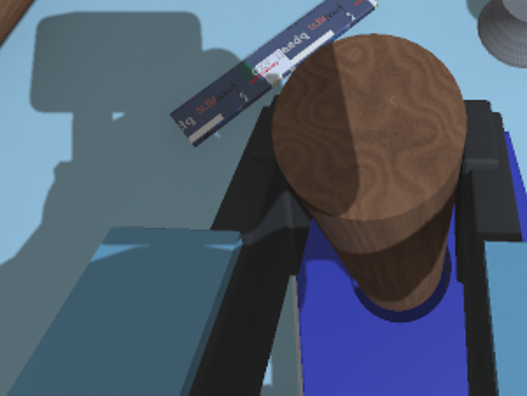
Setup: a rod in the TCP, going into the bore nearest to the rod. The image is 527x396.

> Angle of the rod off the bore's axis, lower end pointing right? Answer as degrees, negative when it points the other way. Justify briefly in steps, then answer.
Lower end at (398, 260)
50 mm back along its center line: (390, 222)
If it were straight, that would be at (399, 219)
The difference has a component of 9.3 px left
At about 4.49 px/mm, that's 9.3 / 4.49 = 2.1 mm
Its back end leans asin(2.1 / 50) = 2° that way, so its lower end points right
=> +2
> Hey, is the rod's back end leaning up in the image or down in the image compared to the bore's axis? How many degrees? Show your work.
Lower end at (398, 260)
50 mm back along its center line: (390, 222)
If it were straight, that would be at (399, 219)
The difference has a component of 2.8 px down in the image
At about 4.7 px/mm, that's 2.8 / 4.7 = 0.6 mm
Its back end leans asin(0.6 / 50) = 1° that way, so its lower end points up in the image
=> down, 1 degree
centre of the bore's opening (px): (400, 264)
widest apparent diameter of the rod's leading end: 97 px
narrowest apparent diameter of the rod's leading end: 88 px
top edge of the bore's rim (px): (400, 211)
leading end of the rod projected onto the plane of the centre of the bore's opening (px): (398, 266)
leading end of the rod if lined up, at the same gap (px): (400, 257)
